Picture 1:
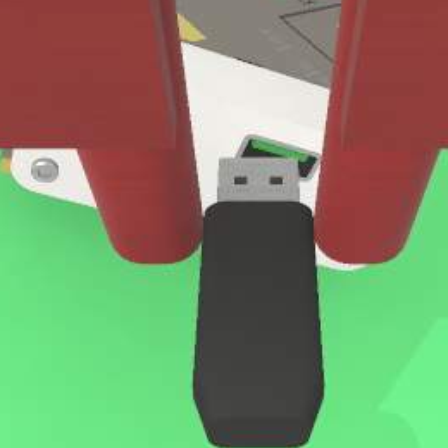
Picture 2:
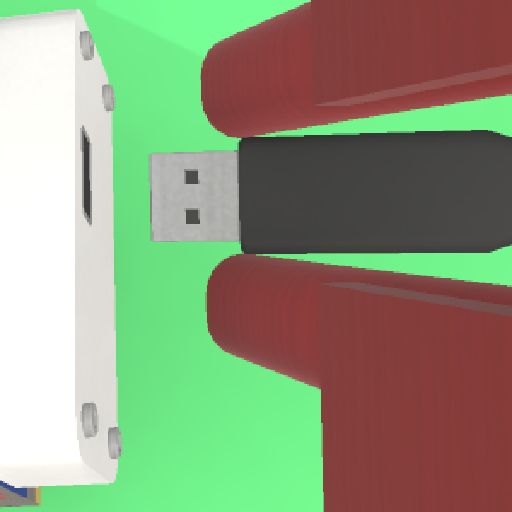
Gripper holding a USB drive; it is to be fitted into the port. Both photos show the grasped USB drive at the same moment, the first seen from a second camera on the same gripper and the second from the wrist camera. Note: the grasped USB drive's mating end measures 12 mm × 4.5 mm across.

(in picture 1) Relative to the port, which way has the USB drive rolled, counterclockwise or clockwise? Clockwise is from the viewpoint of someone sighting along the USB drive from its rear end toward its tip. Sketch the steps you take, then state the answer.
Across its tip, its midline runs from [219, 168] to [297, 168]
Matched to the port, that would run from [222, 156] to [294, 180]
So it's rolled about 23° counterclockwise
Answer: counterclockwise
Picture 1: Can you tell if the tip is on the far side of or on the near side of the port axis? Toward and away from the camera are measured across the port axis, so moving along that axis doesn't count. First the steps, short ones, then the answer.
Picture 1: tip at [258, 168], port at [278, 158]
Picture 2: tip at [152, 197], port at [86, 175]
Let g be the gap along the axis, d the offset away from picture 1's camera, and s the offset to the right in picture 1
s ≈ -3.4 mm
In picture 1 it looks 1.1 mm out along the axis: 0.63 g + 0.78 d + 0.01 s = 1.1
In picture 2 it looks 8.6 mm out along the axis: 0.98 g + 0.19 d - 0.01 s = 8.6
Solving: g = 10.0 mm, d = -6.6 mm
Answer: near side
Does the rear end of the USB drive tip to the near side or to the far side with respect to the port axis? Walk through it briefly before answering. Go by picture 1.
If it were straight, the USB drive would be seen about 39° from end-on
It's seen about 37° from end-on
Its rear end leans 39 - 37 = 2° to the near side, so its tip points to the far side
Answer: near side
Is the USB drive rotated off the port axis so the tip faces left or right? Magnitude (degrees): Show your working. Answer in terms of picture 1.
Tip at [258, 168]
30 mm back along its center line: [258, 309]
If it were straight, that would be at [275, 313]
The difference has a component of 15.9 px left
At about 7.71 px/mm, that's 15.9 / 7.71 = 2.1 mm
Its rear end leans asin(2.1 / 30) = 4° that way, so its tip points right
Answer: right, 4 degrees
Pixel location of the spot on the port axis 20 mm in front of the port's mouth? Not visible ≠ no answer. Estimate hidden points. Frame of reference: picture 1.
[290, 241]
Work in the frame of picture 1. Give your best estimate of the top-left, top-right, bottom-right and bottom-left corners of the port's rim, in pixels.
[250, 137], [318, 157], [306, 178], [239, 159]
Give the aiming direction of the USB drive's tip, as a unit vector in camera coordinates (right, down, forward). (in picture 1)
[0.00, -0.64, 0.77]
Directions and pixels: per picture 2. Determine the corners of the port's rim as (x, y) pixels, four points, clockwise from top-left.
[82, 130], [89, 144], [90, 220], [83, 208]
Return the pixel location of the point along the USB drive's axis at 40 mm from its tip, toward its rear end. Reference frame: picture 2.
[458, 191]
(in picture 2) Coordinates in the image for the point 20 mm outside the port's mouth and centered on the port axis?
[225, 161]
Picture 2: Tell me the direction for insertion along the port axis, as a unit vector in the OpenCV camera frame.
[-0.98, 0.10, 0.16]
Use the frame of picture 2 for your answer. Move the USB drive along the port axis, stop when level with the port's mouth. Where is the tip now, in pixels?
[80, 204]
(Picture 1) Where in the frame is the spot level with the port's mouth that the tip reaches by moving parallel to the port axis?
[253, 129]
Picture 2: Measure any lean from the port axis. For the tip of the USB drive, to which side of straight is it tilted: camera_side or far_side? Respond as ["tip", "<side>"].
["tip", "far_side"]
